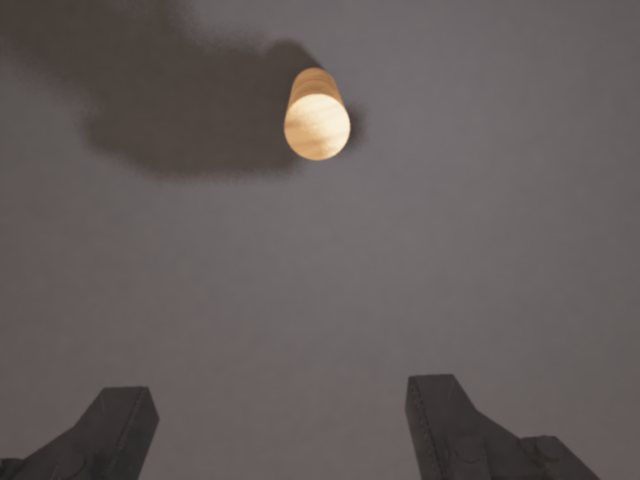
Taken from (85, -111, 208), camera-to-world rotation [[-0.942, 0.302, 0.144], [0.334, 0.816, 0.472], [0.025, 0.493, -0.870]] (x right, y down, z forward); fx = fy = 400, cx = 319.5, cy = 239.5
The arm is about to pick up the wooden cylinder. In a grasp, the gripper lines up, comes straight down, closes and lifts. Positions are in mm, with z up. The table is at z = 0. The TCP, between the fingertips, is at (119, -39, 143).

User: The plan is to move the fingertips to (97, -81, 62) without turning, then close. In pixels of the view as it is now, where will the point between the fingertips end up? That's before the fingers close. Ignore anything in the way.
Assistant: (306, 119)

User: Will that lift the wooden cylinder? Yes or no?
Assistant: Yes

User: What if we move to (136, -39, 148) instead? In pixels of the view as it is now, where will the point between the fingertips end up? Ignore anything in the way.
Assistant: (213, 431)

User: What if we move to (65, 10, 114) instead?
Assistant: (488, 376)

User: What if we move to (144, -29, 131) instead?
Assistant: (214, 407)
